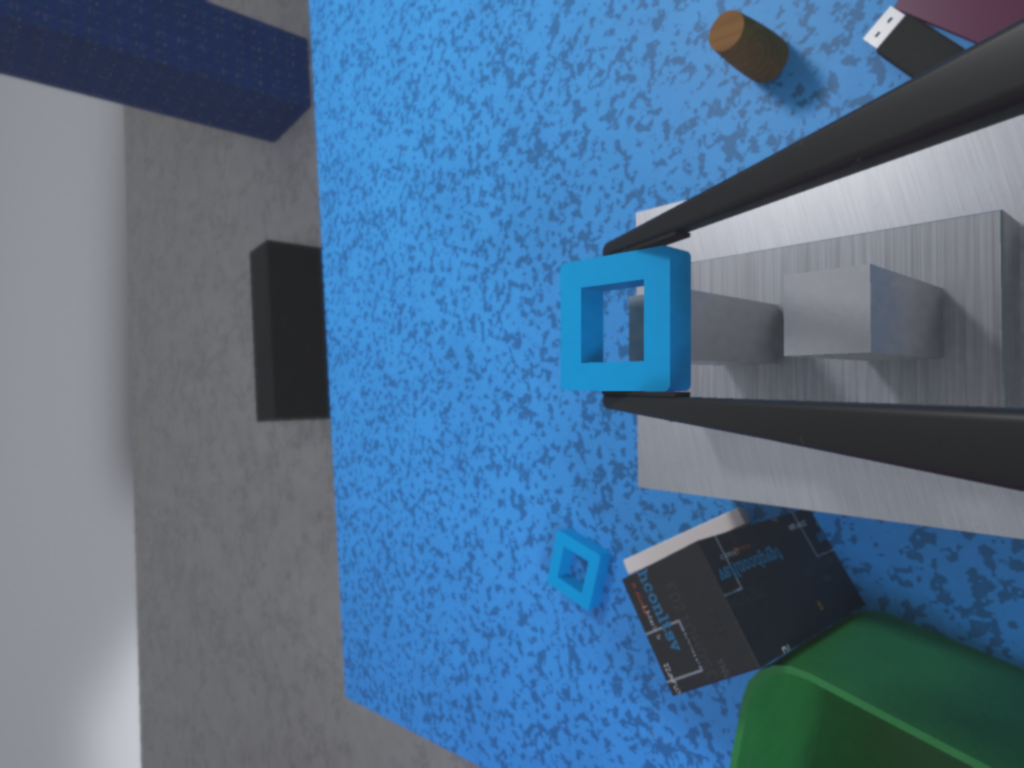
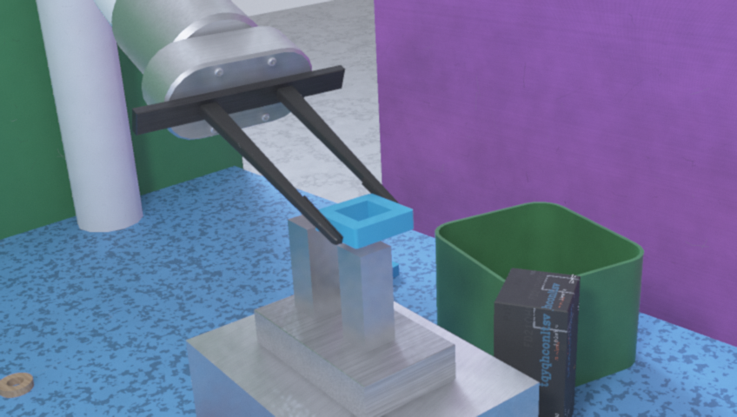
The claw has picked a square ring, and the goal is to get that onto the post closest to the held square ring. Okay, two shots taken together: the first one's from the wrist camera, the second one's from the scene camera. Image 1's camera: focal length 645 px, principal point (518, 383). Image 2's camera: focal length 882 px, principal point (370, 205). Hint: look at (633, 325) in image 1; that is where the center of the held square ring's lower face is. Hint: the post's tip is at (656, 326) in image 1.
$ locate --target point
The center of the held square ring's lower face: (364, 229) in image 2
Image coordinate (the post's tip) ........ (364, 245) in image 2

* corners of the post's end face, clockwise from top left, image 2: (337, 245), (367, 234), (391, 246), (360, 257)
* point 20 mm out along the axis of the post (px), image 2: (362, 208)
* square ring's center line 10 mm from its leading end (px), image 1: (611, 322)

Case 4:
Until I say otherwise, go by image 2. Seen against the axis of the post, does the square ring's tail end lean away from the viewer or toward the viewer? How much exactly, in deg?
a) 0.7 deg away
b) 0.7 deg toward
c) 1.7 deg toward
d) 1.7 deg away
d

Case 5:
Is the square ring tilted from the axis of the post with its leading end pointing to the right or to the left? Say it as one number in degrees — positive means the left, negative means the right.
-1.1
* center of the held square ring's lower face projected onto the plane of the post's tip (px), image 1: (653, 327)

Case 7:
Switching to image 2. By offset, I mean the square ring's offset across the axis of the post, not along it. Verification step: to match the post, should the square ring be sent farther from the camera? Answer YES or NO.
YES
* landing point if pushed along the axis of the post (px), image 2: (365, 246)

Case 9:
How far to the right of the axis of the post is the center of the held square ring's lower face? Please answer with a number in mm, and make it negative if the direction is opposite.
1

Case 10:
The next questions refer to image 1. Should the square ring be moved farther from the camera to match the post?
No

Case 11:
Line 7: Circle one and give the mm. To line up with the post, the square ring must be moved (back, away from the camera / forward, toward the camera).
Forward, toward the camera, 1 mm
